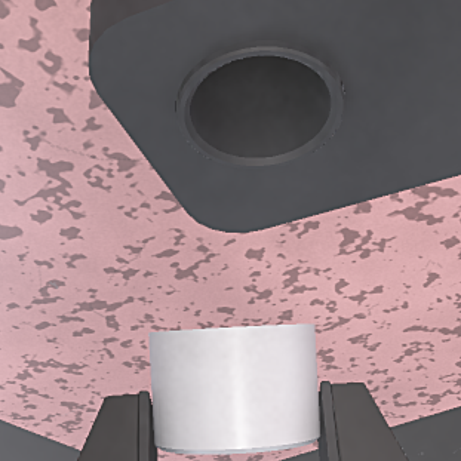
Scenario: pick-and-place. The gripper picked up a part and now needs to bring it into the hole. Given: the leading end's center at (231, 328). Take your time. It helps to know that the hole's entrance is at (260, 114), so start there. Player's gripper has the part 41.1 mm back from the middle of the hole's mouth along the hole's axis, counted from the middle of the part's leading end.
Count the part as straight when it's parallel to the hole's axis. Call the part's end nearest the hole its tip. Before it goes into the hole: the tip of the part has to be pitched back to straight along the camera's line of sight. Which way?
Away from the lens
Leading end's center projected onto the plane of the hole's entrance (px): (219, 103)
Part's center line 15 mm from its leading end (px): (237, 438)
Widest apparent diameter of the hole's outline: 142 px
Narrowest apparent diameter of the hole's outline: 101 px
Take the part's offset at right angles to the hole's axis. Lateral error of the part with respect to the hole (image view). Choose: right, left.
Left
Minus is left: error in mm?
-6.4 mm
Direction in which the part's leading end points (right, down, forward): [-0.05, -1.00, -0.02]
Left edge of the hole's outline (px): (190, 120)
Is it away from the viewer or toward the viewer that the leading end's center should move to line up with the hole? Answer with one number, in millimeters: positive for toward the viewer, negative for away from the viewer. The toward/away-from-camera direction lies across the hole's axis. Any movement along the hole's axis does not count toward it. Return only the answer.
-3.2
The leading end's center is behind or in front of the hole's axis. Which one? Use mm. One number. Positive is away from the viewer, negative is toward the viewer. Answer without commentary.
-3.2
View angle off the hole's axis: 46°
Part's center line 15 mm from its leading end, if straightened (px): (236, 430)
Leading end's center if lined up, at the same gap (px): (278, 336)
